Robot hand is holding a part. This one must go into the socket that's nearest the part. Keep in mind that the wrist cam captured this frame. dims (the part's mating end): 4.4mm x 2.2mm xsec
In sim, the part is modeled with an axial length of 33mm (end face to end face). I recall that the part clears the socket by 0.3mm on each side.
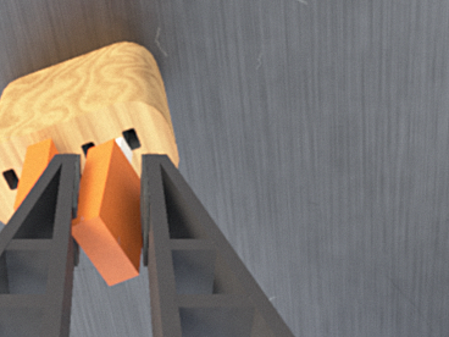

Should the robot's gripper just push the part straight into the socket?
No. Tilt the part's rear end 6.6° to the right, pivoting on its leading end. Twist it 9.6° clockwise, as seen from its rear end. Move the part 0.0019 m to the right and 0.0025 m further from the camera. Then push it straight in.
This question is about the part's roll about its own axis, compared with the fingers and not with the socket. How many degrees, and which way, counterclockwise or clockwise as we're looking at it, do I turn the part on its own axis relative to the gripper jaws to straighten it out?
30.2 degrees clockwise
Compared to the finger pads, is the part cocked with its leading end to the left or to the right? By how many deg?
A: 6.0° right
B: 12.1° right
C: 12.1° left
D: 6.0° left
A
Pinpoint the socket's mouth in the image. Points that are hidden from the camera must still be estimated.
(131, 139)
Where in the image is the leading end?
(122, 147)
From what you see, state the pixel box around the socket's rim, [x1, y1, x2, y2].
[121, 127, 141, 151]
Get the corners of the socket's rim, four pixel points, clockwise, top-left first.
(121, 131), (134, 127), (141, 147), (129, 151)
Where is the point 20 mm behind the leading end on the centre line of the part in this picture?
(112, 204)
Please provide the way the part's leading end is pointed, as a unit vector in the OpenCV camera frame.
[0.10, -0.50, 0.86]
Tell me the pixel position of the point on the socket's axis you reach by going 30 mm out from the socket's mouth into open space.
(137, 218)
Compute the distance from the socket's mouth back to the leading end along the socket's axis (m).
0.0080
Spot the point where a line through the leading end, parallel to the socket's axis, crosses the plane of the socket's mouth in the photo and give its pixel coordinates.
(121, 129)
